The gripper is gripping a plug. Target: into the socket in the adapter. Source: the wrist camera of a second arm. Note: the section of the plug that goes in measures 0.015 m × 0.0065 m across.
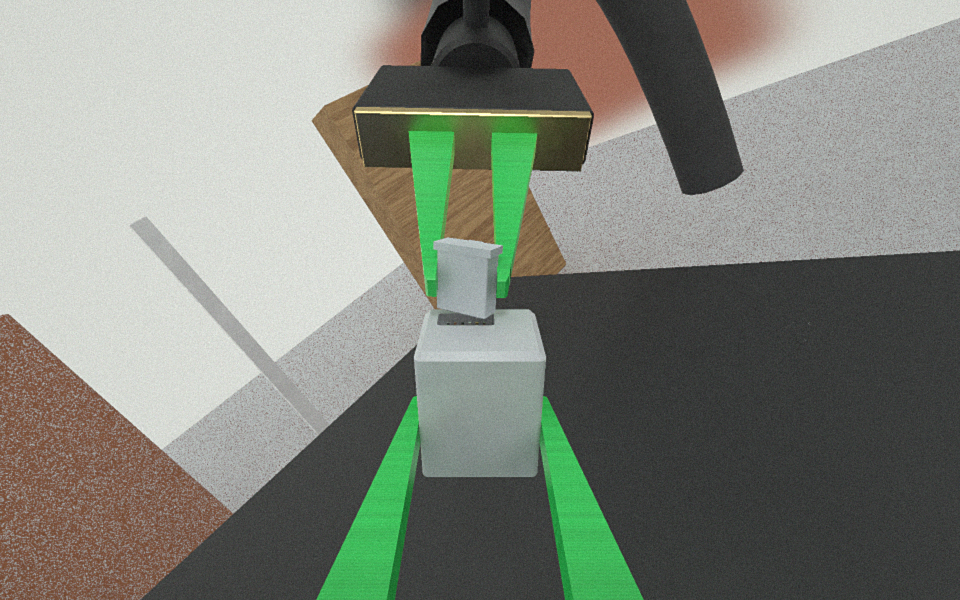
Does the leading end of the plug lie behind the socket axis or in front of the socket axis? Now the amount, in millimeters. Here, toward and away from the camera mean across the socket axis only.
0 mm
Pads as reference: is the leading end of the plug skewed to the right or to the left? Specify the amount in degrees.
left, 1 degree
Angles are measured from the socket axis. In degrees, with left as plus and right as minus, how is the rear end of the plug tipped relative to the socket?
-2°
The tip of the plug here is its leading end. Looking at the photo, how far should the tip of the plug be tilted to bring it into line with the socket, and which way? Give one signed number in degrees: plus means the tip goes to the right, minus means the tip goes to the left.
2°
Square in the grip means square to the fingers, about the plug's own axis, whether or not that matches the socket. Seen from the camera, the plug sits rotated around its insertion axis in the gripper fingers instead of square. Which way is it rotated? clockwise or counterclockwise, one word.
clockwise
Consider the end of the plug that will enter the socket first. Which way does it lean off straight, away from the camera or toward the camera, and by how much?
Toward the camera, 5°
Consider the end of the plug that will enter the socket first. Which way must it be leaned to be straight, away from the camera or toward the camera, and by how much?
Away from the camera, 5°
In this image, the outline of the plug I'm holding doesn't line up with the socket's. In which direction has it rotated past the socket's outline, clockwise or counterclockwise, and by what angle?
Clockwise, 28°.
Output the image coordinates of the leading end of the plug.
[465, 310]
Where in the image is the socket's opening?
[465, 319]
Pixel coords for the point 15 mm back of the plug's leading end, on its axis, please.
[467, 256]
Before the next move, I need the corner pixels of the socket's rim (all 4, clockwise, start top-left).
[438, 313], [493, 313], [494, 325], [436, 325]
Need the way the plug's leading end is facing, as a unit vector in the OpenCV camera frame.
[-0.04, 0.94, 0.33]
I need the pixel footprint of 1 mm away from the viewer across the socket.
1.7
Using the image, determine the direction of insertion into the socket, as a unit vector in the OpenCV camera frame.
[0.00, 0.91, 0.42]
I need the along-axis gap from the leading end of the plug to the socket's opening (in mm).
3 mm
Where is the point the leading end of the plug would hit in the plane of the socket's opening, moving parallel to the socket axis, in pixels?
[466, 319]
